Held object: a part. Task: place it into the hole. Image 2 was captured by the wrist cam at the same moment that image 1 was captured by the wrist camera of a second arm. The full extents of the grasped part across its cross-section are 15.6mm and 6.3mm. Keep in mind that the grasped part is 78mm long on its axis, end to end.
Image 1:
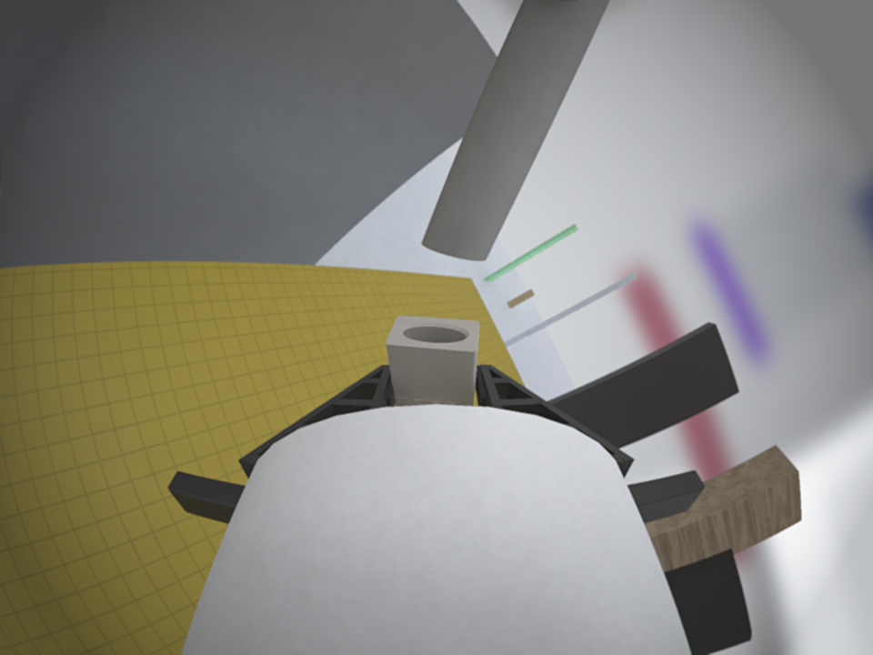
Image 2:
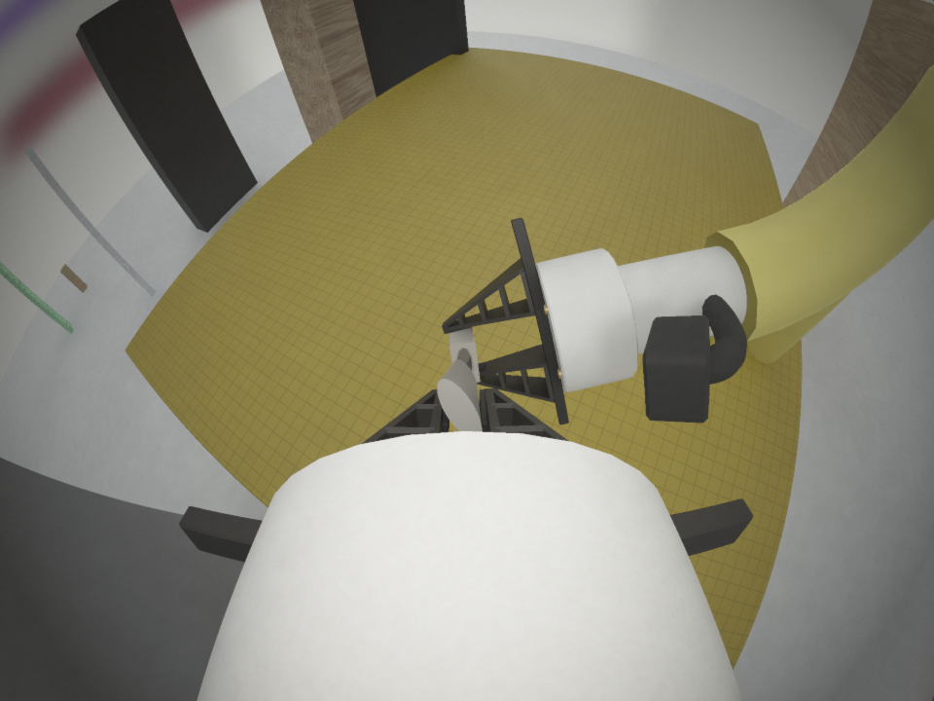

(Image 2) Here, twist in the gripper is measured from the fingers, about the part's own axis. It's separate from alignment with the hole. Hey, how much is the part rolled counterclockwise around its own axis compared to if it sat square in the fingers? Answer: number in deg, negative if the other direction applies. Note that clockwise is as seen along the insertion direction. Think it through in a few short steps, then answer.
Across its tip, its midline runs from [459, 378] to [471, 371]
Square in the fingers, that would run from [458, 375] to [472, 375]
So it's rolled about 31° counterclockwise
So: 31
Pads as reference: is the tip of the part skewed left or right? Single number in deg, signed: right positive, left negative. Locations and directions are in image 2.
1
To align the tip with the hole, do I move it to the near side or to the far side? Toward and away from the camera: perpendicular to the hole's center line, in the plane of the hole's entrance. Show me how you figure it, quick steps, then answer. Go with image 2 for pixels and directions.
Image 2: tip at [465, 375], hole at [465, 364]
Image 1: tip at [455, 251], hole at [433, 332]
Let g be the gap along the axis, d the offset away from image 2's camera, and s the offset to the right in image 2
s ≈ -0.4 mm
In image 2 it looks 4.7 mm out along the axis: 0.43 g + 0.9 d = 4.7
In image 1 it looks 17.1 mm out along the axis: 0.8 g + 0.12 d - 0.59 s = 17.1
Solving: g = 21.9 mm, d = -5.2 mm
So: Far side
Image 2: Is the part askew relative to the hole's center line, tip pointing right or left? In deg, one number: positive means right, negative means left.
2
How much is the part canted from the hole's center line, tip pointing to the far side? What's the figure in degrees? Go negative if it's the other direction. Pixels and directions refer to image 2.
22
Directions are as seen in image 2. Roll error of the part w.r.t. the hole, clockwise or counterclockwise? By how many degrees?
25° counterclockwise
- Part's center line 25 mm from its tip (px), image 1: [503, 142]
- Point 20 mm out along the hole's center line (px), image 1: [431, 258]
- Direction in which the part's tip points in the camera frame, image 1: [-0.34, 0.73, 0.60]
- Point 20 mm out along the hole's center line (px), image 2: [467, 383]
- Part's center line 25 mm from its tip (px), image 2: [464, 381]
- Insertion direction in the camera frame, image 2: [-0.05, -0.41, 0.91]
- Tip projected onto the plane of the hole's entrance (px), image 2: [463, 354]
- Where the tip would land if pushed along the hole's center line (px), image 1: [455, 333]
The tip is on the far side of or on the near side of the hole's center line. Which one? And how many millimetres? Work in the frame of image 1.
0.5 mm to the near side
